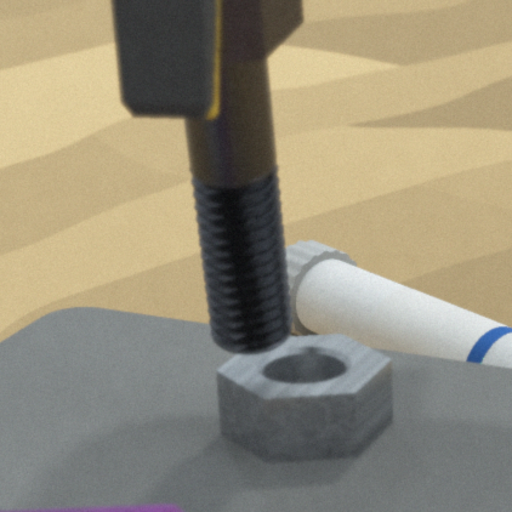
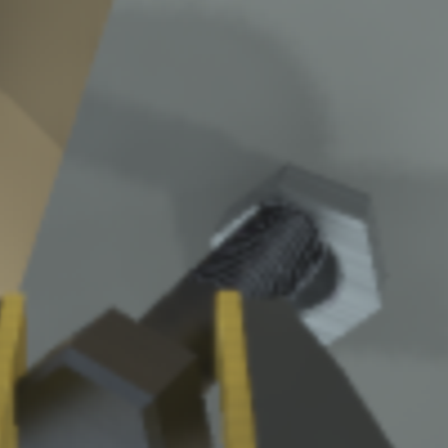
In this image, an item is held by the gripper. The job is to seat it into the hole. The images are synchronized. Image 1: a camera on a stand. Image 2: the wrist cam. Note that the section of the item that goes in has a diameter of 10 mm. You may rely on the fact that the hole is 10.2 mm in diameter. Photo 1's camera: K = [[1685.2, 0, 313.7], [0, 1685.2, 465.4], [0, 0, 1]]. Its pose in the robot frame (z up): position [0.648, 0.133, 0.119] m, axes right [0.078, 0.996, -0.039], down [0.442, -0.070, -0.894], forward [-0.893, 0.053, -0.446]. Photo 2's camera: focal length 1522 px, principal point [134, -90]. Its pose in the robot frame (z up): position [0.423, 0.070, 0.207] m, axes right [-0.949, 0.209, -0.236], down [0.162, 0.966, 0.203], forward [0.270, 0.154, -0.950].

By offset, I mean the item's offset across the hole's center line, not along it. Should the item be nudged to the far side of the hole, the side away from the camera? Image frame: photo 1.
No
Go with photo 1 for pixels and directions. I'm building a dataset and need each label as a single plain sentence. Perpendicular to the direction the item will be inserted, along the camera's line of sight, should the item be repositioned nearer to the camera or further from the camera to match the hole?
It should be repositioned nearer to the camera.
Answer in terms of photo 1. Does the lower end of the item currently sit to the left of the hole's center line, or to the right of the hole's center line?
left
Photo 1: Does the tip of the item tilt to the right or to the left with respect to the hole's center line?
right
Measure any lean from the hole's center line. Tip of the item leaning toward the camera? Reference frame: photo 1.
No
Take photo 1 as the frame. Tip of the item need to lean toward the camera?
Yes
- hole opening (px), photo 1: [304, 364]
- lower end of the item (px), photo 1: [252, 332]
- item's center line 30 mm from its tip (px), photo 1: [227, 107]
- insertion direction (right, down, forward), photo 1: [0.04, 0.89, 0.45]
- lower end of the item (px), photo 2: [287, 239]
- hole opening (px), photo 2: [295, 272]
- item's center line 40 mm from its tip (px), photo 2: [125, 403]
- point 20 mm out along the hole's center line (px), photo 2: [269, 353]
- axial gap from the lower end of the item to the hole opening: 4.3 mm
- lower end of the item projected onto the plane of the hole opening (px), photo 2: [292, 224]
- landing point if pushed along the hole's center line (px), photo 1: [254, 365]
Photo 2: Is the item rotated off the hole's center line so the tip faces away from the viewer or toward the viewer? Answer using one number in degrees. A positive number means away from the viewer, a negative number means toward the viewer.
-4
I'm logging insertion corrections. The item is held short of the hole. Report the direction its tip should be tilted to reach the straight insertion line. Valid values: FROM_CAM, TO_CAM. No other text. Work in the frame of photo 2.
FROM_CAM
